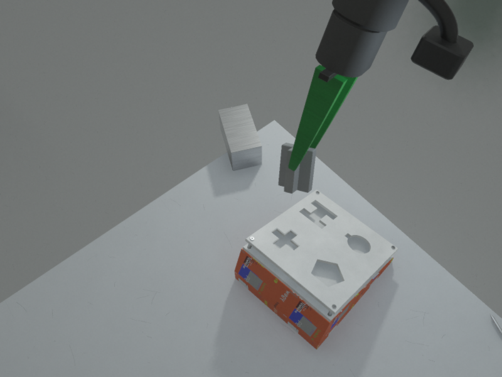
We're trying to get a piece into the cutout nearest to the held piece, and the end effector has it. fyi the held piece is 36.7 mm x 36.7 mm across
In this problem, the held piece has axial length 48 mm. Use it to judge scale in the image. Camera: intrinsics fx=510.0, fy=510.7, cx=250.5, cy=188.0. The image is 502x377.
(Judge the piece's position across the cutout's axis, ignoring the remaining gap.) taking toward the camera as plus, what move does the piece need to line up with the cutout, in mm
-15.5 mm
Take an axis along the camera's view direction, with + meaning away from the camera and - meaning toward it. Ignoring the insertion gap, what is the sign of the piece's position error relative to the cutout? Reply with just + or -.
-
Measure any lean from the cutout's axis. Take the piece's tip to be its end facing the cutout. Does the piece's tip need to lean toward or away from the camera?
It needs to lean away from the camera.
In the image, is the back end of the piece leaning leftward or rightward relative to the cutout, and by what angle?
Leftward, 14°
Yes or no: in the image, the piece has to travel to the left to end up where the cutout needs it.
No
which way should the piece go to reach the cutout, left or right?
right
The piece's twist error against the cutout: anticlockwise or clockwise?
The twist error is anticlockwise.
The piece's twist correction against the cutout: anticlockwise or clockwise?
The twist correction is clockwise.
